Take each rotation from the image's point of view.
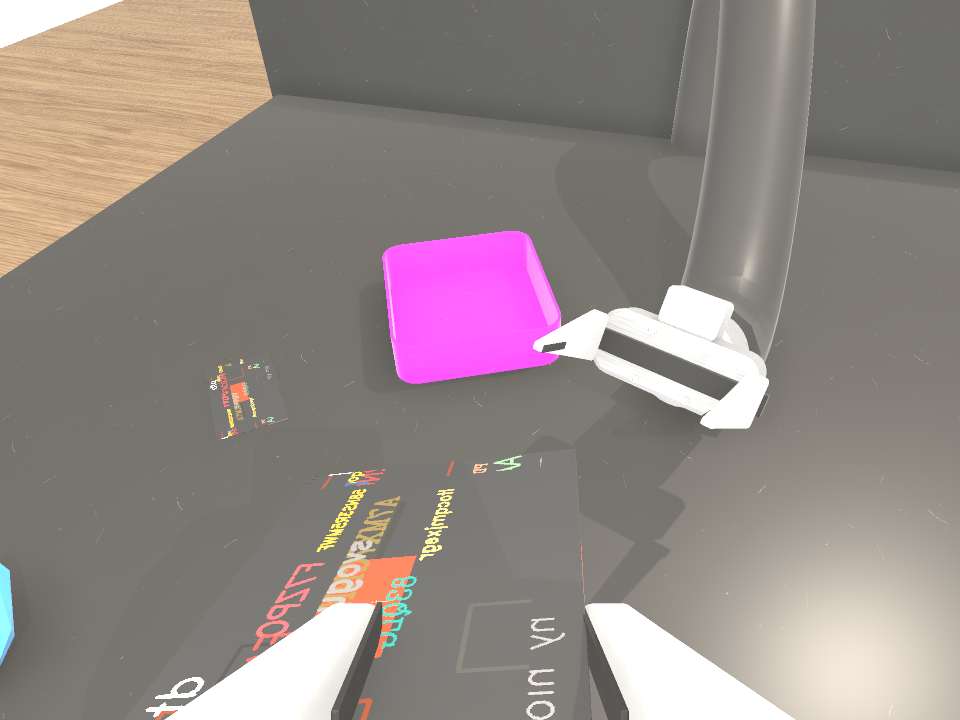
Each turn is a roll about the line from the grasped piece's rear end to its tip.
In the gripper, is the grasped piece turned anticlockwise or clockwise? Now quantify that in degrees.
anticlockwise, 9°

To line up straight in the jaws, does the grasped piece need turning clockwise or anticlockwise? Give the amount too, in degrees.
clockwise, 9°
